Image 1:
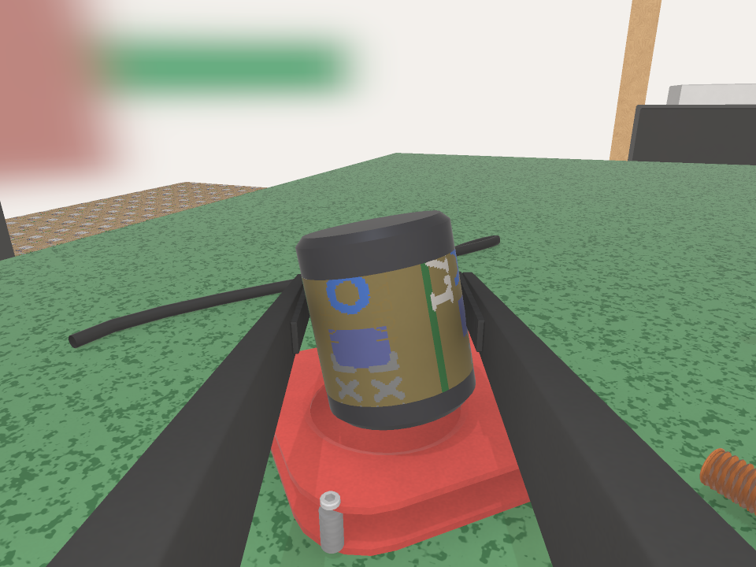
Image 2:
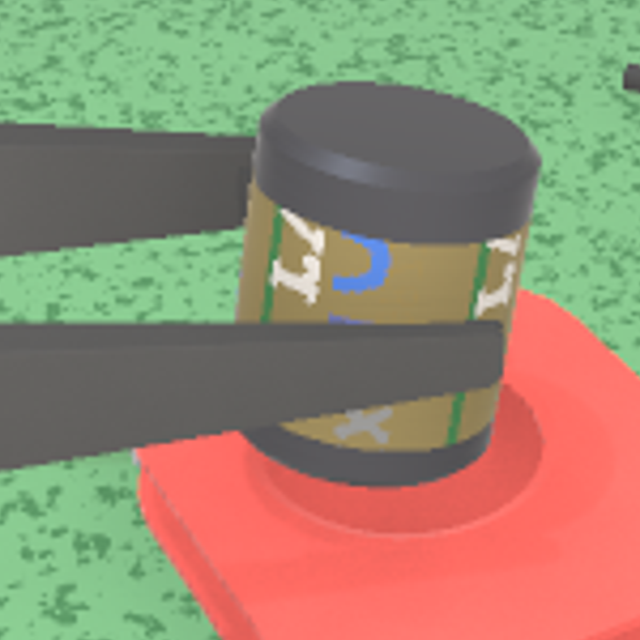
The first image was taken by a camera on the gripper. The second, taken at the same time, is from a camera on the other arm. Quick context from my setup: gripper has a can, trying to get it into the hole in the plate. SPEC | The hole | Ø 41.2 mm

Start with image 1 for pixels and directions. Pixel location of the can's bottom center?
(403, 397)
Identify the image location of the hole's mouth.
(385, 400)
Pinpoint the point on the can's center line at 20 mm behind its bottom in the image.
(389, 323)
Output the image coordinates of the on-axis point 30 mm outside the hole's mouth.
(384, 299)
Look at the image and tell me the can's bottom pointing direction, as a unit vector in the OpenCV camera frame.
[0.18, 0.97, 0.19]
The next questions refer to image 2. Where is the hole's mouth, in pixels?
(401, 433)
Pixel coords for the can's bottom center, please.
(356, 426)
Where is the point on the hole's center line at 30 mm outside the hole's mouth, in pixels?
(402, 261)
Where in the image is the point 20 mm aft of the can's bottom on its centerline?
(376, 298)
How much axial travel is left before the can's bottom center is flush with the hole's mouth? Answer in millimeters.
5.4 mm
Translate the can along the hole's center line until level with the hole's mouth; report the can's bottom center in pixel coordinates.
(357, 456)
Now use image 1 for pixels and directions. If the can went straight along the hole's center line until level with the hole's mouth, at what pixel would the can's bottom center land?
(403, 415)
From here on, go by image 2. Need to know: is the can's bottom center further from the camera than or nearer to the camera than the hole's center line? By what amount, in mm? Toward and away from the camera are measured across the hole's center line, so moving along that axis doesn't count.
5.2 mm nearer
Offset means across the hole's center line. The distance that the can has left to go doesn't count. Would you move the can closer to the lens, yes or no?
No
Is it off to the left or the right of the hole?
left
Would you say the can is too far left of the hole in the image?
Yes
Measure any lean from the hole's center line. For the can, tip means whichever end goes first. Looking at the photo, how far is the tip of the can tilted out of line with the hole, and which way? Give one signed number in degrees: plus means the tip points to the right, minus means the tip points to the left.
-8°
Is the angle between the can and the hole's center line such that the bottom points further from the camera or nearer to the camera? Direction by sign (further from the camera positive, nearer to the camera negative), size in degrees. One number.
-11
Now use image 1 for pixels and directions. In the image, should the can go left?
Yes
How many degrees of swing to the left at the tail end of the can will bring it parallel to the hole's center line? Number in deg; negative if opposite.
-10
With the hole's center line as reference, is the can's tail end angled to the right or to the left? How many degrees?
10° left
